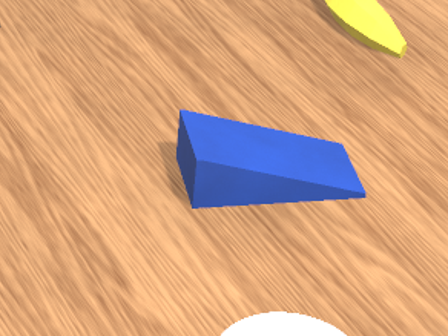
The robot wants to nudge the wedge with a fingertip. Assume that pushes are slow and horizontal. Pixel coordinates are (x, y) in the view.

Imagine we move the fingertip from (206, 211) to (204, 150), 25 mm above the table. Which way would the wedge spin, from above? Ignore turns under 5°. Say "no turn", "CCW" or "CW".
CW

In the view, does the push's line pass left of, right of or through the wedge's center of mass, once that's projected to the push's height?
Left of it

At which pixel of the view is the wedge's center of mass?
(247, 162)

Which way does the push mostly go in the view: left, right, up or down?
up
